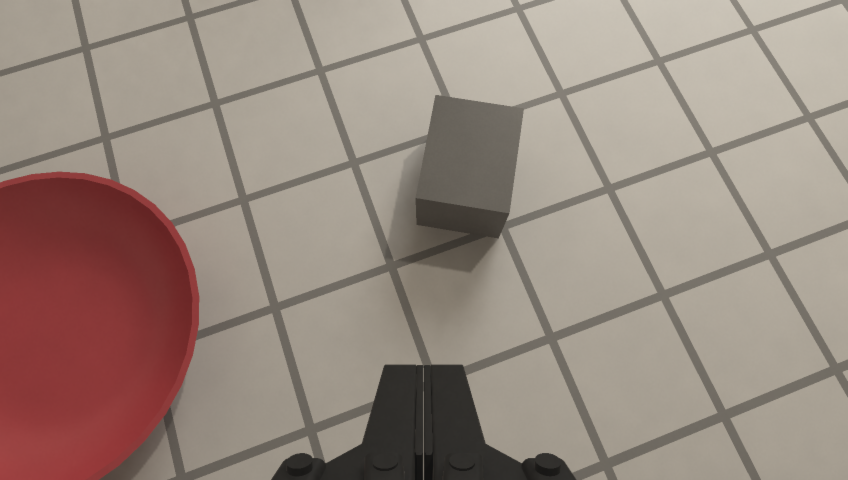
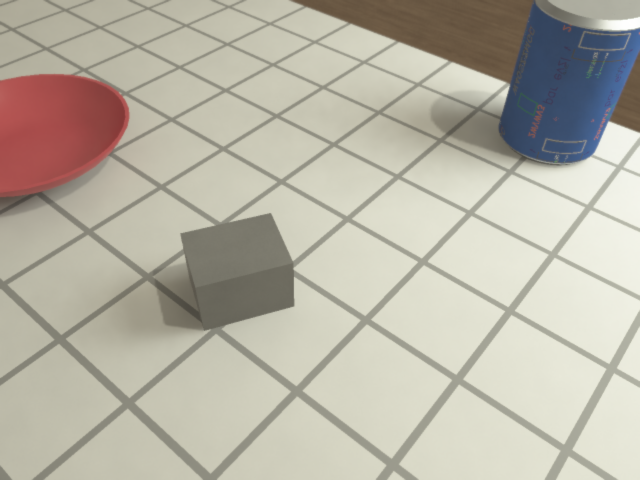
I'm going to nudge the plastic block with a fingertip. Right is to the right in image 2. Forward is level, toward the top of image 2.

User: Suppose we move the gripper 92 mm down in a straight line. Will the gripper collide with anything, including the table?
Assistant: No
